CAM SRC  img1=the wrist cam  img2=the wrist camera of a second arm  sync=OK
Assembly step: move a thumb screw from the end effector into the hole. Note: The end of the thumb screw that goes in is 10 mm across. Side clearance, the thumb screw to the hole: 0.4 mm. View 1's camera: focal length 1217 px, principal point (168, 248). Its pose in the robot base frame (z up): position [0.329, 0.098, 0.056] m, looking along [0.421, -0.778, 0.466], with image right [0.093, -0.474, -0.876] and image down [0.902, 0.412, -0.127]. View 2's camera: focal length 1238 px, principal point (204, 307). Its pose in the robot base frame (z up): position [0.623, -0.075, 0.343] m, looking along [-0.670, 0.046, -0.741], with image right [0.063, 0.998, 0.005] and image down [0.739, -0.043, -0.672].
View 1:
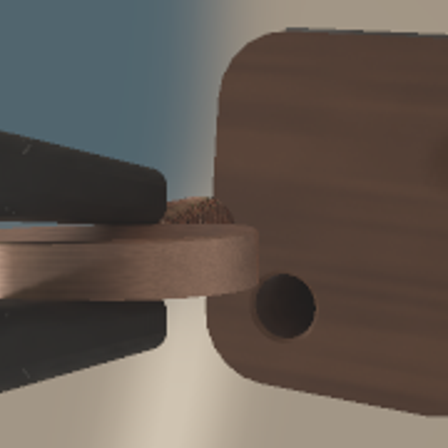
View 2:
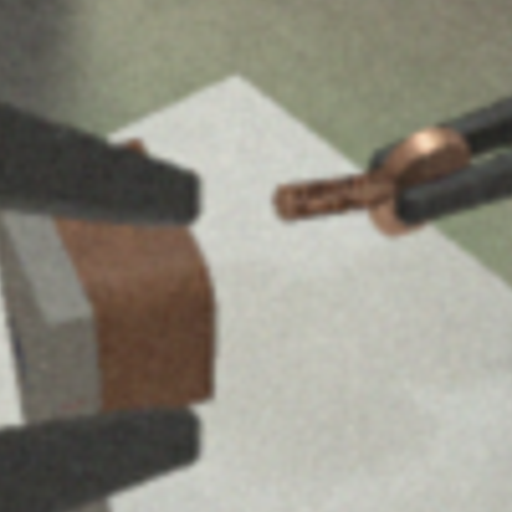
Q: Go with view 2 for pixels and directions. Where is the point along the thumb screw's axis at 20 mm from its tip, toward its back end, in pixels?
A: (349, 194)
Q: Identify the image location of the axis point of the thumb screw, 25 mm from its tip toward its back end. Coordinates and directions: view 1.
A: (149, 245)
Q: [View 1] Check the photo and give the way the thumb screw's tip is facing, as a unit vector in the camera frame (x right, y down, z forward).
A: [0.30, -0.09, 0.95]
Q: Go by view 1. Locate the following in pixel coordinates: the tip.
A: (203, 230)
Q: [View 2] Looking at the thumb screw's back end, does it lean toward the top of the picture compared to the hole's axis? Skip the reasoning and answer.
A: no
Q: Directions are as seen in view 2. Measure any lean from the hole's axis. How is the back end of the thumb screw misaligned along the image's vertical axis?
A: Tilted down
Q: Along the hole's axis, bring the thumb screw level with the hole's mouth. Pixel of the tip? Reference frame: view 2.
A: (172, 233)
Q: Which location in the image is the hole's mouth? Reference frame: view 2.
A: (195, 280)
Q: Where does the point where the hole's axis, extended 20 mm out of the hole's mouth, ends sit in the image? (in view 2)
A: (273, 258)
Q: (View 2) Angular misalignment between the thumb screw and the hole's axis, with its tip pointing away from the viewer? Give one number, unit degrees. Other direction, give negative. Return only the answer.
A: -10
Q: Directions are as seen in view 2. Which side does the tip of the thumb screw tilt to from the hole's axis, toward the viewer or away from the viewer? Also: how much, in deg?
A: 10 degrees toward
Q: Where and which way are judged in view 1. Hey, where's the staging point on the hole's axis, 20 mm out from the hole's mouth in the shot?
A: (230, 328)
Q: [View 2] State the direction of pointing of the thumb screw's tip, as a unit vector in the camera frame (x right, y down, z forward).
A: [-0.89, 0.16, -0.42]
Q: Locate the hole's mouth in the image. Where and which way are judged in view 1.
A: (283, 306)
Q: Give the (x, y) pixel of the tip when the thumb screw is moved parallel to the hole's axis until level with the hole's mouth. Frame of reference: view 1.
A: (283, 211)
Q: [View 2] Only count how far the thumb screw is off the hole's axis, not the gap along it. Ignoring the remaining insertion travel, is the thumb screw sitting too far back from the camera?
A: Yes.
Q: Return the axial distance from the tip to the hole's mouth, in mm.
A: 28.9
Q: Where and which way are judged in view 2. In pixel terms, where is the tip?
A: (281, 204)
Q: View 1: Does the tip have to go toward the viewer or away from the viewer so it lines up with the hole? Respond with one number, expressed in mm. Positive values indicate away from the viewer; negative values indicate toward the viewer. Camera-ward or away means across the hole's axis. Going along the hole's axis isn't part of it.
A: 5.3
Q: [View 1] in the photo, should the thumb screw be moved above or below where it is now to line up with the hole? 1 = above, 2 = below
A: 2
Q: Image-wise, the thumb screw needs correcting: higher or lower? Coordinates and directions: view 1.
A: Lower
